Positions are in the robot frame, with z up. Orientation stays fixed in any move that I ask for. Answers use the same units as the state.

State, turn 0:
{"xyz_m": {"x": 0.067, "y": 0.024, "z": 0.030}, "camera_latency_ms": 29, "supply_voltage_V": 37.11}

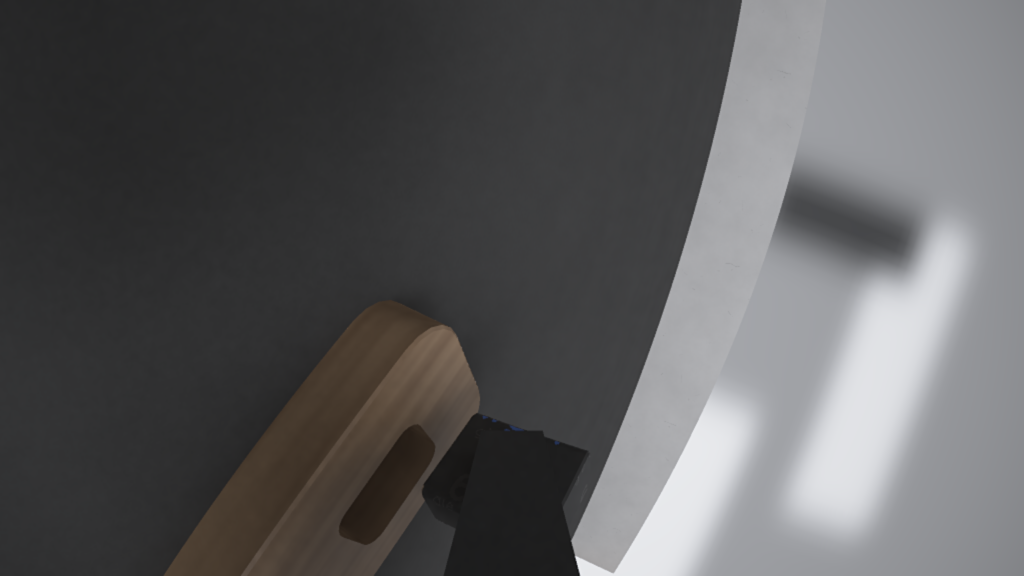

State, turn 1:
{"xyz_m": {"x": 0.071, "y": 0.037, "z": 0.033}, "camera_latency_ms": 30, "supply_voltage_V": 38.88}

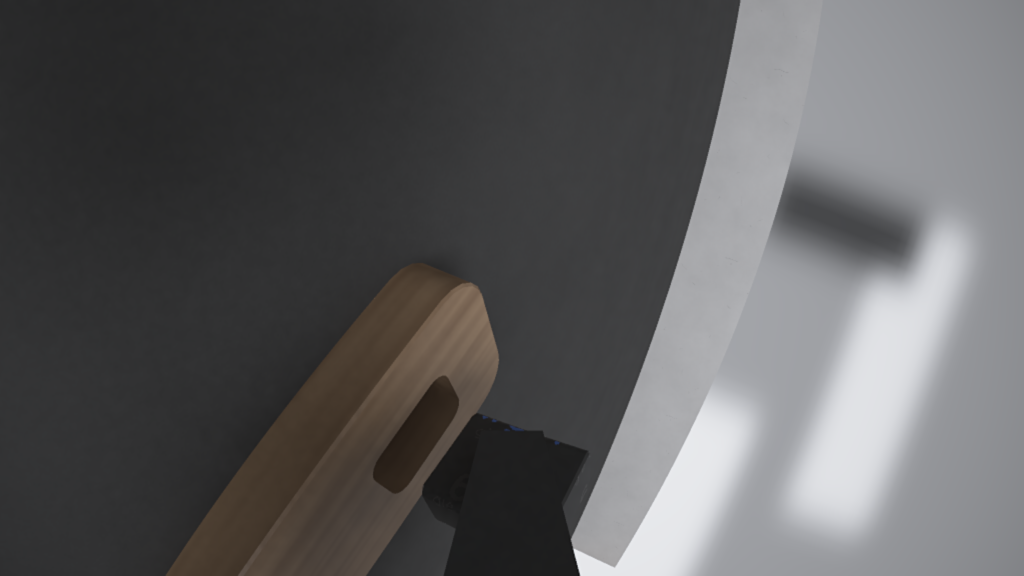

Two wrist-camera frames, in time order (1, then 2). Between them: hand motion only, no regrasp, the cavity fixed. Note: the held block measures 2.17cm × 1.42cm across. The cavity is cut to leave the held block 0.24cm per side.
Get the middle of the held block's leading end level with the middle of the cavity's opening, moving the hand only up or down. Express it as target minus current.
{"x": 0.000, "y": 0.000, "z": -0.010}
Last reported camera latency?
30 ms
